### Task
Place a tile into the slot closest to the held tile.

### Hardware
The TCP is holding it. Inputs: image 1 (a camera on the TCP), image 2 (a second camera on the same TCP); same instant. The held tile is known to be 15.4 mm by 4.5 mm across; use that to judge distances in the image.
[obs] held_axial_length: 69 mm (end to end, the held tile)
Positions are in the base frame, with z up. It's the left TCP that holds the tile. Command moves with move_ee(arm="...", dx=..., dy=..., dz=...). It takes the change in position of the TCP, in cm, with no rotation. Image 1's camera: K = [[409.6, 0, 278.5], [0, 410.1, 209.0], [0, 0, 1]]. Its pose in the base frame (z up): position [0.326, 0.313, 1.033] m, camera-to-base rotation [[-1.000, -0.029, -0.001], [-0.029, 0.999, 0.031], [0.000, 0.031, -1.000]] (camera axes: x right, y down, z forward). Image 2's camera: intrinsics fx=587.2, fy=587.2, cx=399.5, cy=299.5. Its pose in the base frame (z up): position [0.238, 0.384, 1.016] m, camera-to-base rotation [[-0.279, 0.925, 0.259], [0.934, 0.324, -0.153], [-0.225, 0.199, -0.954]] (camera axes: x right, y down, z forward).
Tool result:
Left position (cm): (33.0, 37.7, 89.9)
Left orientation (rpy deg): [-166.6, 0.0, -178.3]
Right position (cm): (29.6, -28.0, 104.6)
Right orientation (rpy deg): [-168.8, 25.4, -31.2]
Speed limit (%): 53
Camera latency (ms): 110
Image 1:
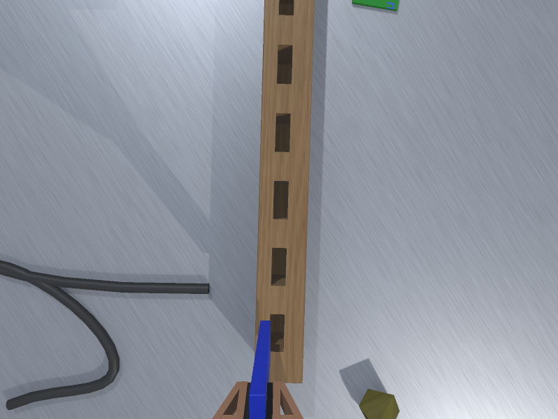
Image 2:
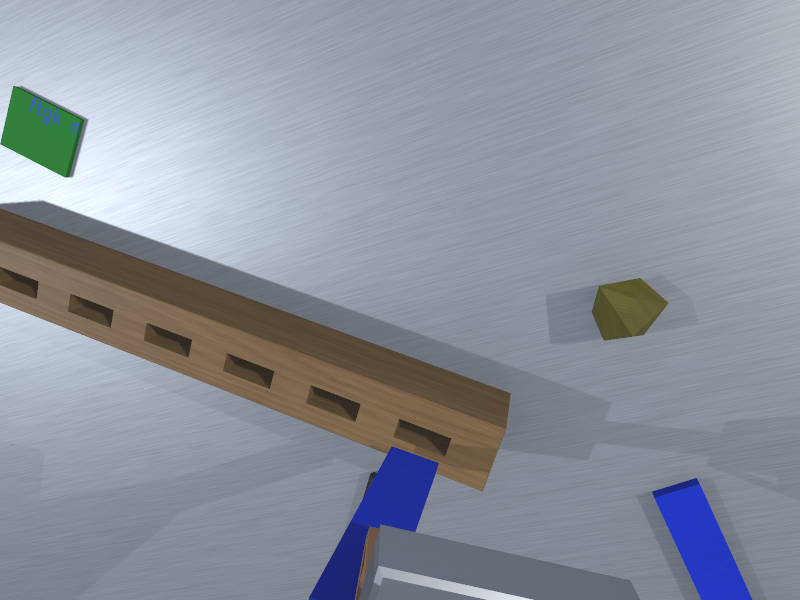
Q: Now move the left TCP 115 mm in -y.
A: move_ee(arm="left", dx=0.0, dy=-11.5, dz=0.0)
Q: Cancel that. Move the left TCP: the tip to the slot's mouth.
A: move_ee(arm="left", dx=-0.5, dy=0.0, dz=-0.6)
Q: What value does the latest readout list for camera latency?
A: 110 ms
